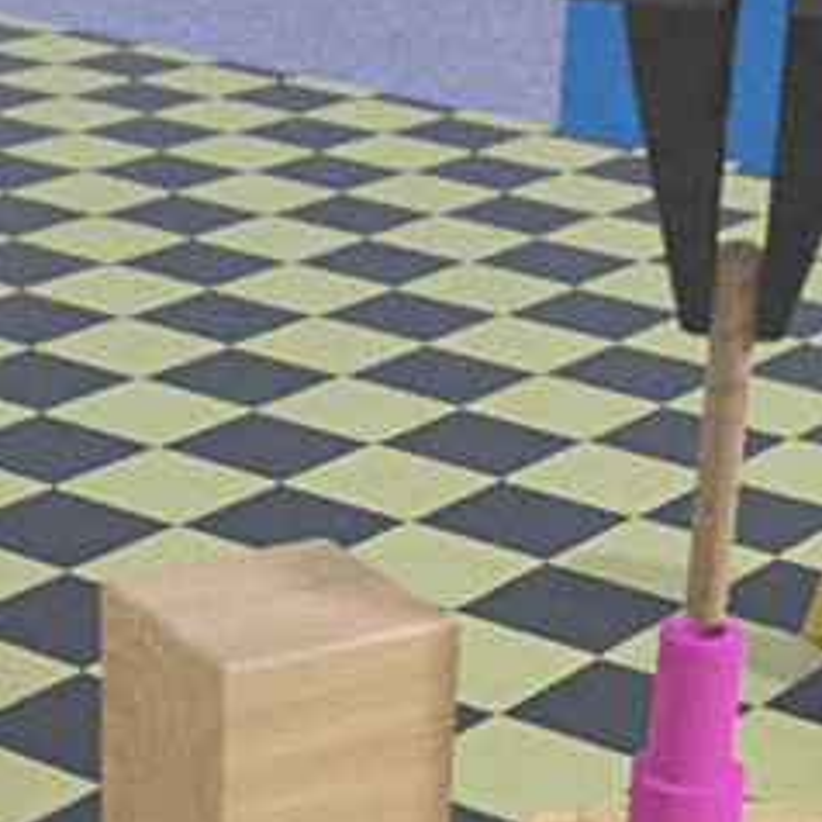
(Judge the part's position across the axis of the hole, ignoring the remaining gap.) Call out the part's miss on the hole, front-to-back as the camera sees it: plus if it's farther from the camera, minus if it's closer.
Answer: -2.2 mm

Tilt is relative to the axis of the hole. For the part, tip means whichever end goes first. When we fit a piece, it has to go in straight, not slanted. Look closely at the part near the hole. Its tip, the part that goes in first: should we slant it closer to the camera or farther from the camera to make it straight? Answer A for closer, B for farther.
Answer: A
